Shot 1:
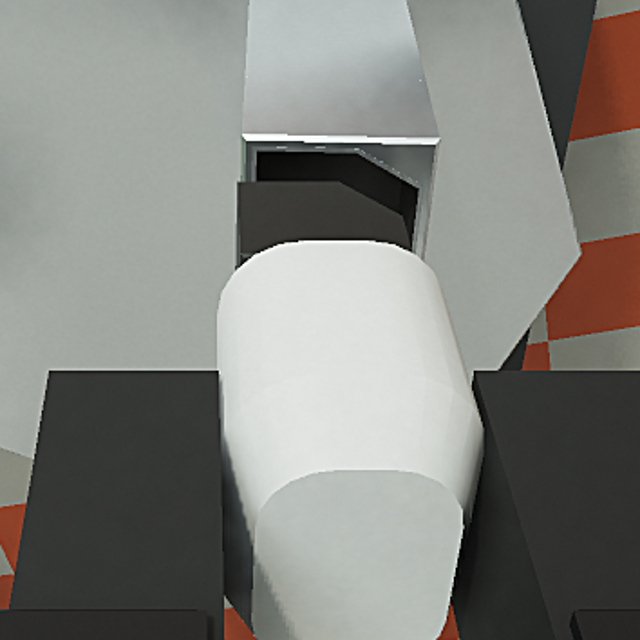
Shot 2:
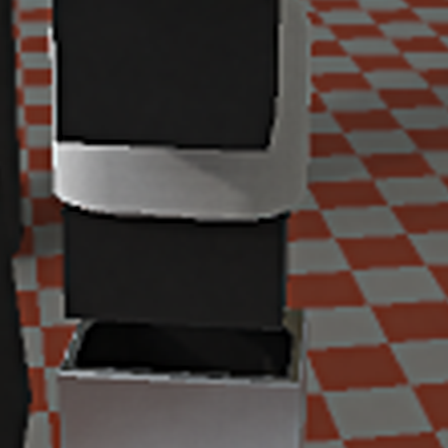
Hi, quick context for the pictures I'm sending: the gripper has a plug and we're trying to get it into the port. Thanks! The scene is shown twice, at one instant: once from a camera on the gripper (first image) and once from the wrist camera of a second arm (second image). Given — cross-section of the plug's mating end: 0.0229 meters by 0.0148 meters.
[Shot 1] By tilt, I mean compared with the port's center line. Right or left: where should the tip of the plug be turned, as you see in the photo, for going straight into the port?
right
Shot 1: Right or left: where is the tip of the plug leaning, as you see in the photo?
left
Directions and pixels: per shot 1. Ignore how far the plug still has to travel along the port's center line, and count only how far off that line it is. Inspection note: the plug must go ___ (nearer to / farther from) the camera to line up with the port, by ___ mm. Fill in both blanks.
Farther from, 0.7 mm
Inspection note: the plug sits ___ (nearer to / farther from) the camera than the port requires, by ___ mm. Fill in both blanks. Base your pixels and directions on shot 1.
Nearer to, 0.7 mm
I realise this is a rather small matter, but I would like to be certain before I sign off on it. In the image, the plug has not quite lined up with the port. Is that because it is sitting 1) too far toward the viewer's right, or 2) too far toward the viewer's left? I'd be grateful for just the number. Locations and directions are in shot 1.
2
